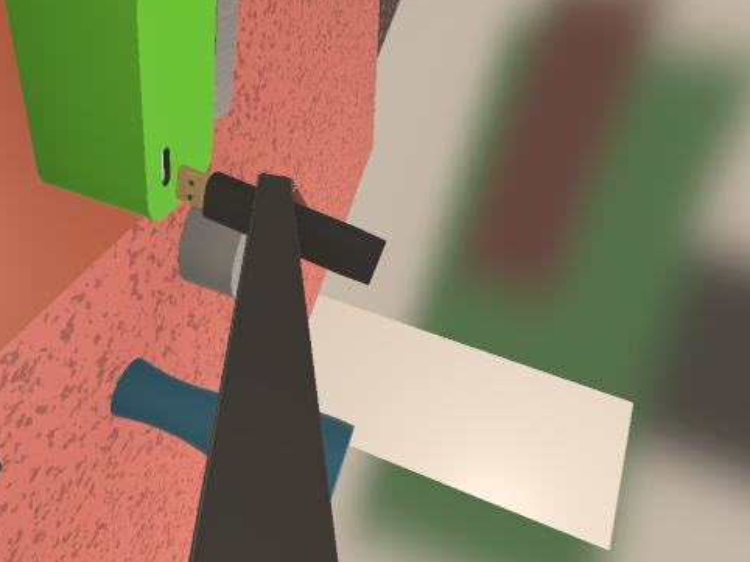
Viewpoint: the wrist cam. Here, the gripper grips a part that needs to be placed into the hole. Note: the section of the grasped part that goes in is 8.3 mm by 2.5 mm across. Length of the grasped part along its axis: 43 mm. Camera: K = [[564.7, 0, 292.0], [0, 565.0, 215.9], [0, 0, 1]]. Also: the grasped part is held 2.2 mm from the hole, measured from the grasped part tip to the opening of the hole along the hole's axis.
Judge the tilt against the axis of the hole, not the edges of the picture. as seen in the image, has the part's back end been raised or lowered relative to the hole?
it's been lowered.
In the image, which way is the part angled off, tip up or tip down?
Tip up
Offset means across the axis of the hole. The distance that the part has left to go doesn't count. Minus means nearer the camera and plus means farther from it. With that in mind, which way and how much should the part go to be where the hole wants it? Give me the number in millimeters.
-3.0 mm
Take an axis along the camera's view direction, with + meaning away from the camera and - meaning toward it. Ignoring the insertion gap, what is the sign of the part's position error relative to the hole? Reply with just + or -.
+
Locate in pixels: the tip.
x=179, y=181
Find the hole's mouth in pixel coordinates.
x=166, y=167
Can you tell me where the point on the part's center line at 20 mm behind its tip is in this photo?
x=267, y=217
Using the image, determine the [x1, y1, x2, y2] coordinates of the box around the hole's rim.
[161, 147, 170, 186]
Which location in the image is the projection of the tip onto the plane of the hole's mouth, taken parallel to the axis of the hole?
x=169, y=178
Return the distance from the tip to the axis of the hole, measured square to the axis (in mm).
3.6
